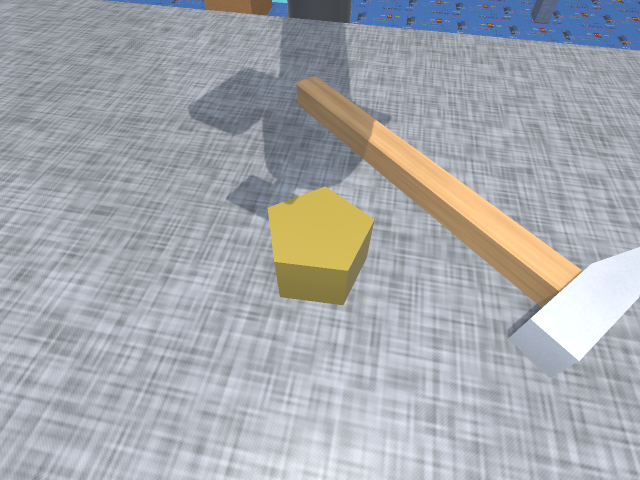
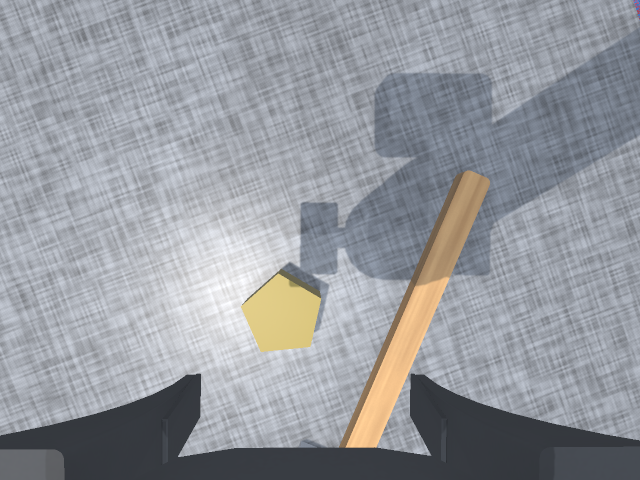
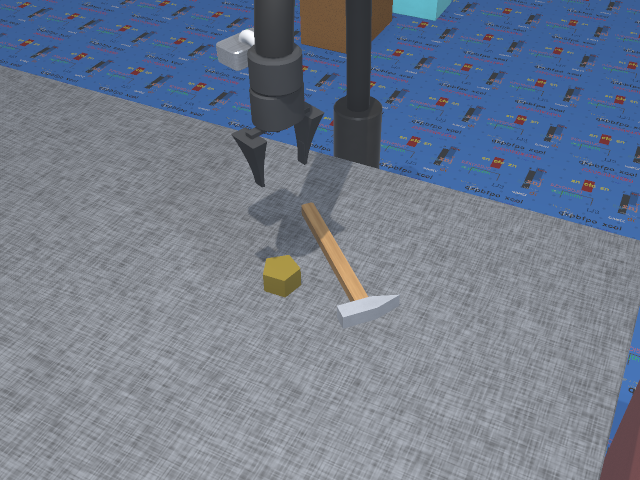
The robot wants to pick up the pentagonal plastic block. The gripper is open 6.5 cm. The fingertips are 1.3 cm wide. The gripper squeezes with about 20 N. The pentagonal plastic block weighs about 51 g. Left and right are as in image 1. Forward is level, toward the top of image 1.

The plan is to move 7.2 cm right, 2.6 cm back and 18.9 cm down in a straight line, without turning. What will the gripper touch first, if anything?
The hammer
